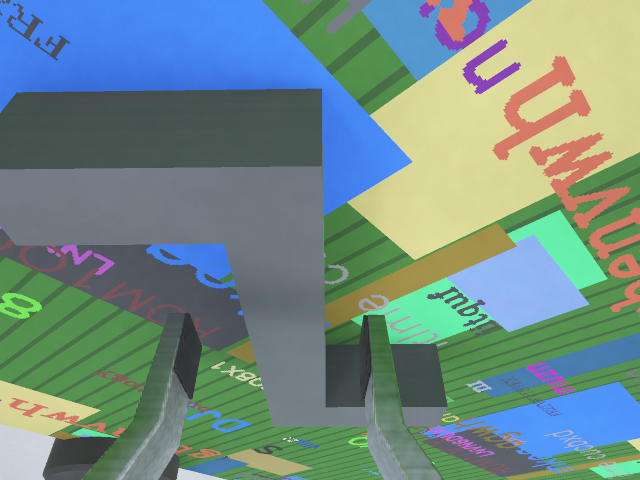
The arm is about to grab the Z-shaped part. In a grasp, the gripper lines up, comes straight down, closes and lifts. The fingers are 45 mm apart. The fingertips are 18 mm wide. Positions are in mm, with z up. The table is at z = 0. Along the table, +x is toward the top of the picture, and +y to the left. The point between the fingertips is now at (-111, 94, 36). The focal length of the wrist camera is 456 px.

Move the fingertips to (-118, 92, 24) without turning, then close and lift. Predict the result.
It's held firmly, and lifts cleanly.
